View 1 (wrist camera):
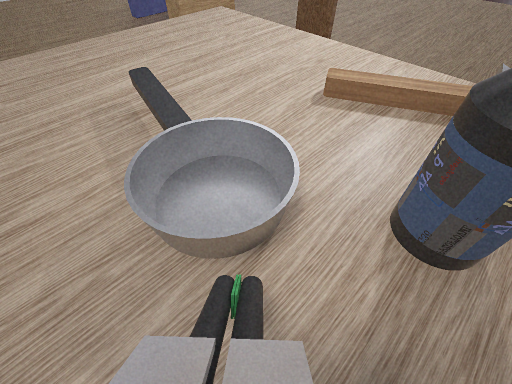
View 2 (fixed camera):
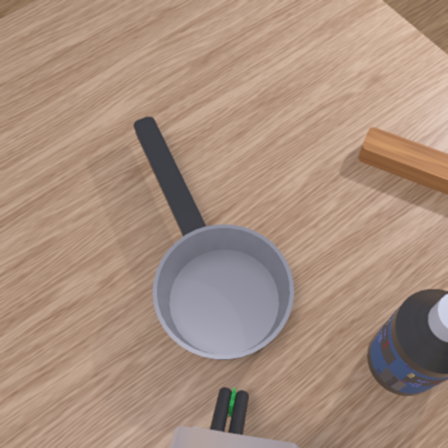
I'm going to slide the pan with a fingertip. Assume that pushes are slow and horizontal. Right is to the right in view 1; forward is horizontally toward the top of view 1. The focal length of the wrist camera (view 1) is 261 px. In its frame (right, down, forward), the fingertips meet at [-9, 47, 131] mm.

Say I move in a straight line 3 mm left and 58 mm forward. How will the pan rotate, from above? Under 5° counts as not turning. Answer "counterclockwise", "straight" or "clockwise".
counterclockwise

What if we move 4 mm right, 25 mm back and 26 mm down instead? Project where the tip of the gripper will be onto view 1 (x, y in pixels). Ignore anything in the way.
[245, 353]

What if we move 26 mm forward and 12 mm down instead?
[241, 249]

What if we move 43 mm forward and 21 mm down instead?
[242, 234]

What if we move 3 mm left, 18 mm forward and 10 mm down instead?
[235, 260]

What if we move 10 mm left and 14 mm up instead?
[216, 272]

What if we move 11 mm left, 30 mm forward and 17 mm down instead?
[223, 247]
